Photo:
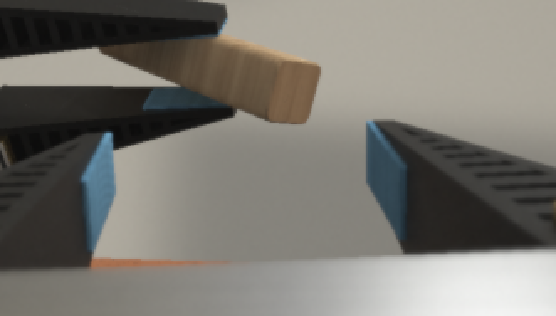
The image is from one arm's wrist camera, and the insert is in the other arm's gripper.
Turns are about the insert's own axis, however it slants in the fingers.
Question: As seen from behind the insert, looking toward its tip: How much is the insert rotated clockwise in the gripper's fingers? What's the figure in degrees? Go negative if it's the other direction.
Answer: -30

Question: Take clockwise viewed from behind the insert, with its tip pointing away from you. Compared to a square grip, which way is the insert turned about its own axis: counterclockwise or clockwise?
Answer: counterclockwise

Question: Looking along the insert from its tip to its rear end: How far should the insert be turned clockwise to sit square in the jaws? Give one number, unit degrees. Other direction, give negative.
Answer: -30

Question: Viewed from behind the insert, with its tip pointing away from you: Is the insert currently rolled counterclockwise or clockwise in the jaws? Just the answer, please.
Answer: counterclockwise
